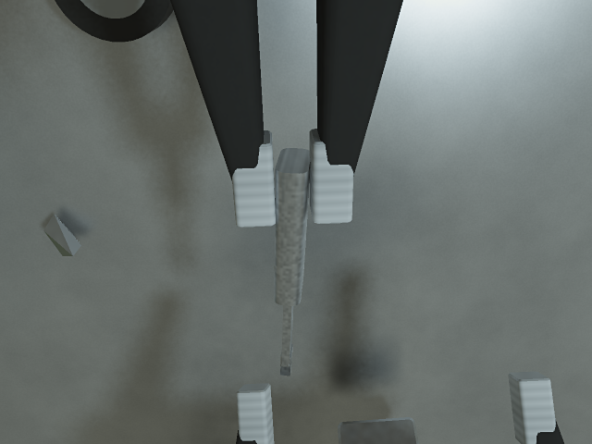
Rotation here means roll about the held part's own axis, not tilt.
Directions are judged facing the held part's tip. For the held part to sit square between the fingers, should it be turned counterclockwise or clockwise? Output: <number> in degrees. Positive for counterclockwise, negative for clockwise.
-8.2

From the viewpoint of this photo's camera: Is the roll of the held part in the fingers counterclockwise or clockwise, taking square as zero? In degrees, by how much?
clockwise, 8.2°

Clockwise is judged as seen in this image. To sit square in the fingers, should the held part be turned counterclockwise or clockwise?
counterclockwise
